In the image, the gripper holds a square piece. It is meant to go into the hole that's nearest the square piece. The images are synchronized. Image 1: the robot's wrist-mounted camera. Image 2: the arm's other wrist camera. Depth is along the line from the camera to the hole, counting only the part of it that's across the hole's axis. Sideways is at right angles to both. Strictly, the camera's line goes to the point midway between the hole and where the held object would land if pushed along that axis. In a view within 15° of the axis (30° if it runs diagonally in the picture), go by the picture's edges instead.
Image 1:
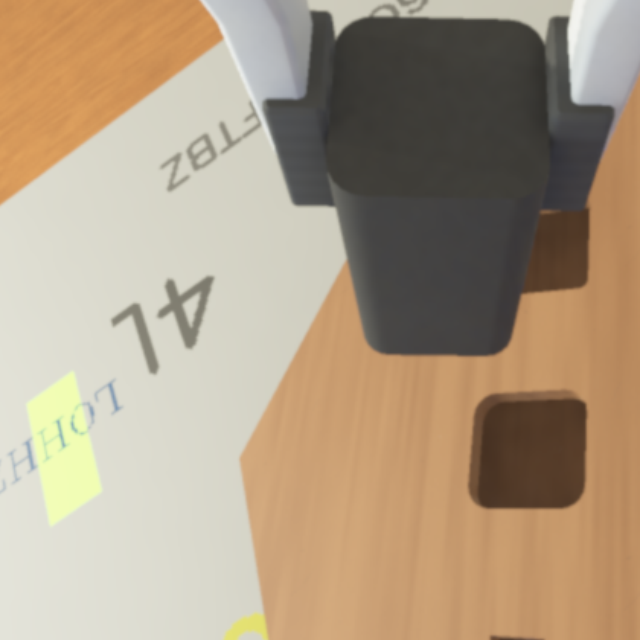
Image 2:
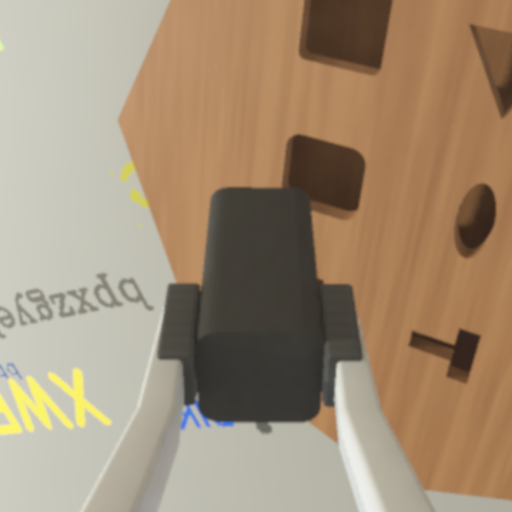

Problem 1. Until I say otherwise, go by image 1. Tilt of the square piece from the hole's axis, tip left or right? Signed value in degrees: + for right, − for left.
-23.3

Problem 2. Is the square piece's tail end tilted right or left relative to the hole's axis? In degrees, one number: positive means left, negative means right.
-23.3

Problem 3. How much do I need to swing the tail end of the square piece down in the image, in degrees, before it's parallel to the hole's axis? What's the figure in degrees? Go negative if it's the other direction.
-3.5

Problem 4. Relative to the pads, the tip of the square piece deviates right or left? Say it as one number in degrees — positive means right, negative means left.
0.0

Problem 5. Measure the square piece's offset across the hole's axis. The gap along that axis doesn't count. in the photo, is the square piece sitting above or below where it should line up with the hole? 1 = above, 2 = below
1

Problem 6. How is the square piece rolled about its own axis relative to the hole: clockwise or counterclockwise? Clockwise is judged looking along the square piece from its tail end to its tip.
counterclockwise

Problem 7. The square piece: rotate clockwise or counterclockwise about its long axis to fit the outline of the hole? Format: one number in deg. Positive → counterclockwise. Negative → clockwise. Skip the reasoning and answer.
-4.2
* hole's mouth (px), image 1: [527, 448]
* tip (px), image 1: [438, 287]
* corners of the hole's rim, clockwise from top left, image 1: [475, 394], [587, 388], [584, 509], [466, 508]
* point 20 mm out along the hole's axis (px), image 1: [490, 414]
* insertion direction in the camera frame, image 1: [0.37, 0.40, 0.84]
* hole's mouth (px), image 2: [322, 177]
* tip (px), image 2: [260, 228]
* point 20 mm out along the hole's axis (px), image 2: [295, 213]
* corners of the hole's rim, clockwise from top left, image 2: [287, 130], [368, 152], [355, 224], [279, 201]
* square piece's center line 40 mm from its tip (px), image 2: [259, 366]
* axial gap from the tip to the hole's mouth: 45.5 mm
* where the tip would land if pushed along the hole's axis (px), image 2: [329, 142]
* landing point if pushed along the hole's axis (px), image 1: [532, 391]
